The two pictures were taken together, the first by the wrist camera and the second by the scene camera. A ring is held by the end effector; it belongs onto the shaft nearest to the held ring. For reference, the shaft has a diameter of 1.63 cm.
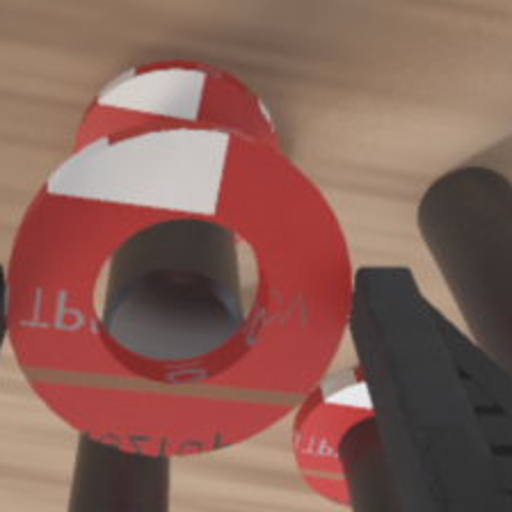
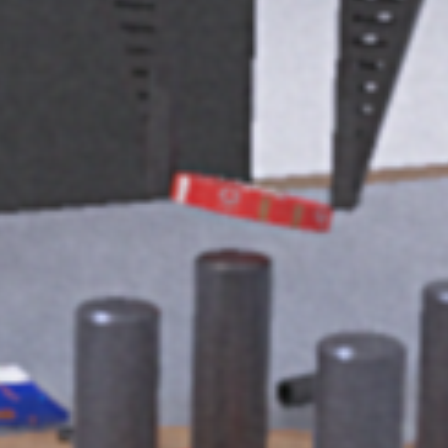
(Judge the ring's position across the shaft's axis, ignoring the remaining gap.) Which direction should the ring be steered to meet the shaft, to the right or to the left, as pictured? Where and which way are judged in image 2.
It should be steered to the left.
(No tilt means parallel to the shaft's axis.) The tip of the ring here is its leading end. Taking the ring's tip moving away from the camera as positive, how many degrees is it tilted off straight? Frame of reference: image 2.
-8.6°
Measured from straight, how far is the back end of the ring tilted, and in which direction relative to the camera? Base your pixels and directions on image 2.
8.6°, away from the camera
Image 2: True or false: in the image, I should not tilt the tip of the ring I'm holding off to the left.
True
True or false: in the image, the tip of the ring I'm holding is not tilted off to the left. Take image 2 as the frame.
False
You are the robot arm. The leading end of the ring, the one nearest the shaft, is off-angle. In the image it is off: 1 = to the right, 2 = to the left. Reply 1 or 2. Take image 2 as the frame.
2
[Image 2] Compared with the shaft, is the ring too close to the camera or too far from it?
Too far
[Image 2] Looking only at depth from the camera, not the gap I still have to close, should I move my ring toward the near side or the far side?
Toward the near side.
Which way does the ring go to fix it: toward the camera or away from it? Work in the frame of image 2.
Toward the camera, 10 mm.
